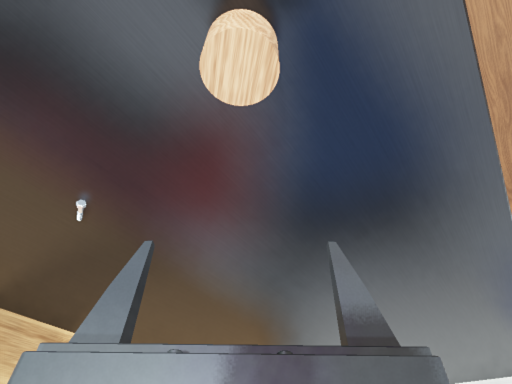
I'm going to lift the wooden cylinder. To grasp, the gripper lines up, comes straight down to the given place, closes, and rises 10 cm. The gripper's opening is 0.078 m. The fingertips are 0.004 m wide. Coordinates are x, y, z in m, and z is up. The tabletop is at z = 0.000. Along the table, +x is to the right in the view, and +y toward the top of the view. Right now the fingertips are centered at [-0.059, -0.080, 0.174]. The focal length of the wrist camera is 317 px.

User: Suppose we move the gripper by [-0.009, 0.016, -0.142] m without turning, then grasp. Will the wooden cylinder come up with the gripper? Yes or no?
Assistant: Yes
